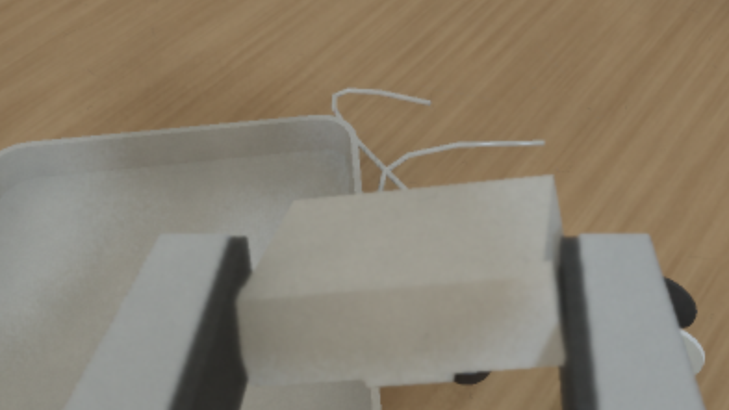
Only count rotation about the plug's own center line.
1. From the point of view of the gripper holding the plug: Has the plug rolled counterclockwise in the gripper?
Yes
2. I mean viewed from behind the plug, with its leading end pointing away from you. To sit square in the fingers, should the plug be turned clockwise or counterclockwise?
Clockwise
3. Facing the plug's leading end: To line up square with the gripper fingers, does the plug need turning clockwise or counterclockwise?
Counterclockwise
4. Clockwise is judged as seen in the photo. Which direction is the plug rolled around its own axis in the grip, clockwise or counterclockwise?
Counterclockwise
